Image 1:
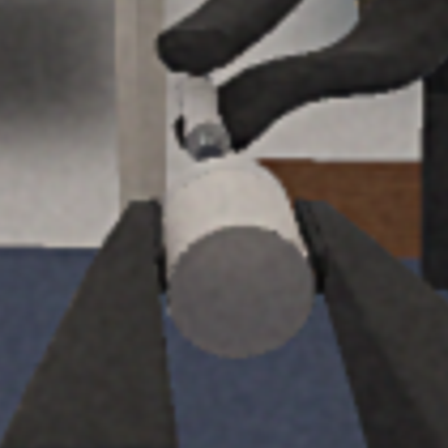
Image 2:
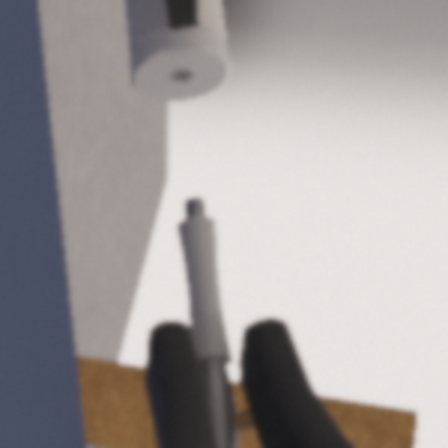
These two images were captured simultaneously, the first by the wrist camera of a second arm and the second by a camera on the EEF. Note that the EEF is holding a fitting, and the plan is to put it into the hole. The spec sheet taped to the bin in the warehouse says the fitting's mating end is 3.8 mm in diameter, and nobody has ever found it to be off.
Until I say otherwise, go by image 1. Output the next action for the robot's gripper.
It's lined up and straight, so guide it straight in.
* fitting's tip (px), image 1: (209, 153)
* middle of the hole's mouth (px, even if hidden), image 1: (223, 217)
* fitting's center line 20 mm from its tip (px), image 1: (201, 113)
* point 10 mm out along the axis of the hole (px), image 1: (218, 190)
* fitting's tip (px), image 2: (193, 200)
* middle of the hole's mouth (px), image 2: (180, 76)
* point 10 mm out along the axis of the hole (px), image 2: (185, 122)
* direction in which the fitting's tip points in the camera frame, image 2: [-0.03, -0.92, 0.40]
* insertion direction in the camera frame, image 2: [-0.03, -0.92, 0.40]
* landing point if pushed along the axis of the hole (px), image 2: (180, 76)
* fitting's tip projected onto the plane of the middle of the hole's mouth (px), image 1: (224, 217)
